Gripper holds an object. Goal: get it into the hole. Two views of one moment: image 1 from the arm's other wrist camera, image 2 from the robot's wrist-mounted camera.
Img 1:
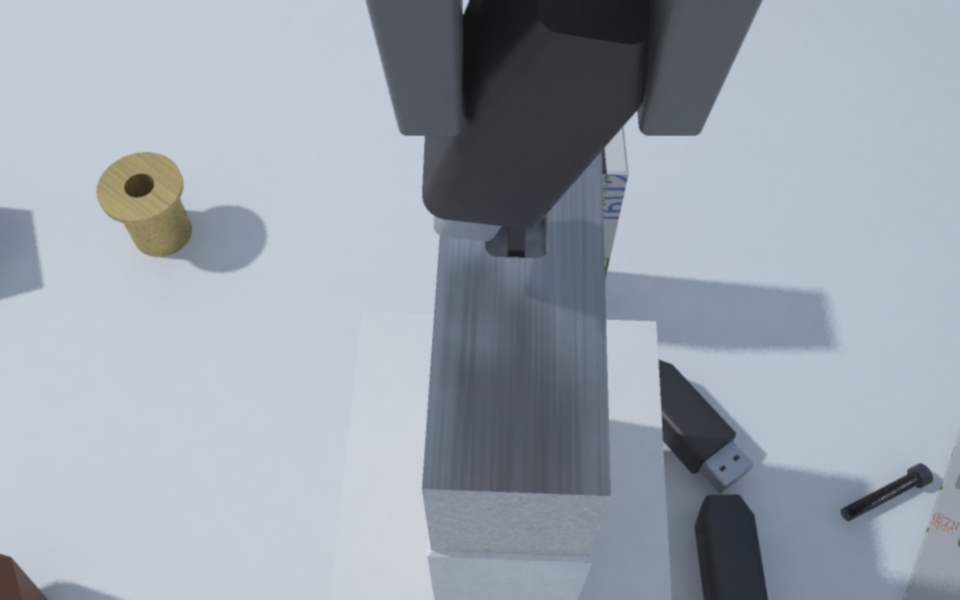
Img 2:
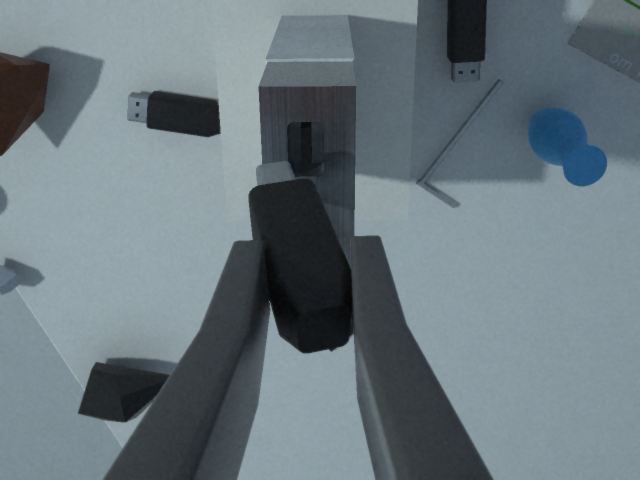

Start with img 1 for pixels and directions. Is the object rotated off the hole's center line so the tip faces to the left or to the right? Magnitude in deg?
14° left
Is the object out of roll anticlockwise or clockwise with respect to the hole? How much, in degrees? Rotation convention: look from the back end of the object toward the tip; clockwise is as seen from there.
2° anticlockwise
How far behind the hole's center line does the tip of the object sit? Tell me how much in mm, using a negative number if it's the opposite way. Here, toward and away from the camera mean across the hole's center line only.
-4
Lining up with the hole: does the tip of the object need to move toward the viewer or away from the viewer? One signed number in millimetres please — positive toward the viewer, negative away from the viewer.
-4
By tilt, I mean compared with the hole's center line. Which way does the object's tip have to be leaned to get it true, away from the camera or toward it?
Toward
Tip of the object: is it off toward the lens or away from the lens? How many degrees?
Away from the lens, 13°
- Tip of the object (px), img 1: [465, 191]
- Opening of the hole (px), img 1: [517, 215]
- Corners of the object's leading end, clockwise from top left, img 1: [436, 140], [496, 148], [494, 243], [432, 236]
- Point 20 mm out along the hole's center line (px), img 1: [524, 107]
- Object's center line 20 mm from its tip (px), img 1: [513, 111]
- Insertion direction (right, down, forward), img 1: [0.00, 0.49, 0.87]
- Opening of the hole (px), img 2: [305, 149]
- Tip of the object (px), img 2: [274, 186]
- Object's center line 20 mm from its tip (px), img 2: [295, 247]
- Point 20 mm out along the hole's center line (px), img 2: [302, 184]
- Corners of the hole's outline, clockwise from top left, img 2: [286, 121], [323, 121], [324, 176], [288, 176]
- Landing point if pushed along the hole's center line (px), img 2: [277, 168]
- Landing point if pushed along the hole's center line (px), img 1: [466, 242]
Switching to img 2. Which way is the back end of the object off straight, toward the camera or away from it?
Away from the camera, by 11°.
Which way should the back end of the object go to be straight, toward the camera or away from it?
Toward the camera, by 11°.
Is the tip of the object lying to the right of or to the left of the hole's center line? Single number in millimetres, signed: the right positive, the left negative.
-5
